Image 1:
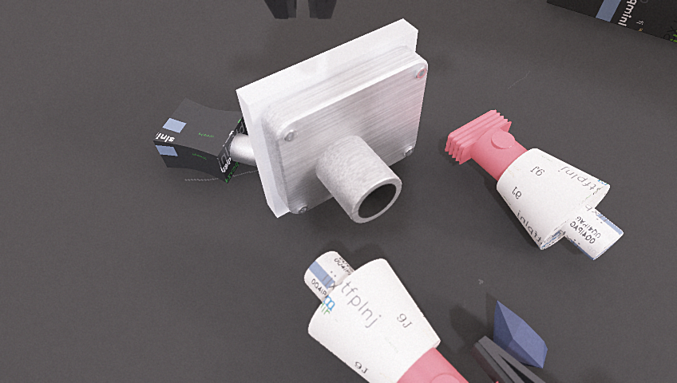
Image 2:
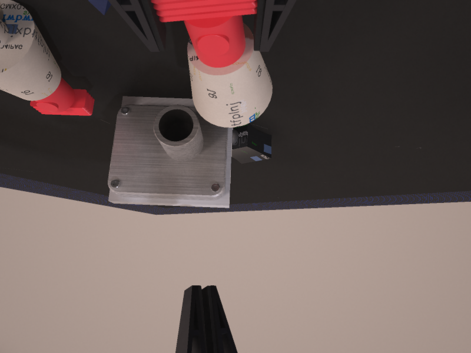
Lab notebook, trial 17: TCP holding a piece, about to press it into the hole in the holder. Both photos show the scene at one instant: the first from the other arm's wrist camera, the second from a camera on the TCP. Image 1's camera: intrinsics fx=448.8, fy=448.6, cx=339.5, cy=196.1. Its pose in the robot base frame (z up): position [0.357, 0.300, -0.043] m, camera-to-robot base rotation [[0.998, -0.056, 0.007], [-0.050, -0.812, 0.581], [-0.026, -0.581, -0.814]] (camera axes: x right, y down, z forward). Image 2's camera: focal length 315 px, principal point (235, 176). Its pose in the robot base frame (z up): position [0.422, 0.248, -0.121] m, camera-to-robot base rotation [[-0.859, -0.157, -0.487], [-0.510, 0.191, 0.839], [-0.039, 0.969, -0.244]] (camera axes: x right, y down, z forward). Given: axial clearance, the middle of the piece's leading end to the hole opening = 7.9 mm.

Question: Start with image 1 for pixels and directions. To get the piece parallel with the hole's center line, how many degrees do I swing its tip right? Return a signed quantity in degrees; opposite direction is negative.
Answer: 7
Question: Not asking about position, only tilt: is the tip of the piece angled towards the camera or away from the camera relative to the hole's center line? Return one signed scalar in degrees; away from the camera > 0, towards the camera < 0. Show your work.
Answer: If it were straight, the piece would be seen about 66° from end-on
It's seen about 68° from end-on
Its back end leans 68 - 66 = 2° away from the camera, so its tip points towards the camera
Final answer: -2
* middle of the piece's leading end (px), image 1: (320, 266)
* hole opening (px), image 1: (377, 201)
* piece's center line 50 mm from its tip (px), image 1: (417, 371)
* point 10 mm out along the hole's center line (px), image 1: (393, 219)
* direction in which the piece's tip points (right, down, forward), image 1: [-0.65, -0.61, 0.45]
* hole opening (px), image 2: (176, 125)
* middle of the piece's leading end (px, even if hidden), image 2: (236, 106)
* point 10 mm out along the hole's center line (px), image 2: (172, 117)
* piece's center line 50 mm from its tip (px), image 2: (219, 42)
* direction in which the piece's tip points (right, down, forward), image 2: [0.12, 0.25, 0.96]
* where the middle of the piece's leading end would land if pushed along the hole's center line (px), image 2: (235, 113)
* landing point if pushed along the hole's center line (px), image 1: (309, 251)
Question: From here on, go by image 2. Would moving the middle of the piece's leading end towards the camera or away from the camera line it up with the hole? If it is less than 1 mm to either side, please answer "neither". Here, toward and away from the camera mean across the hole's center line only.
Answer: neither
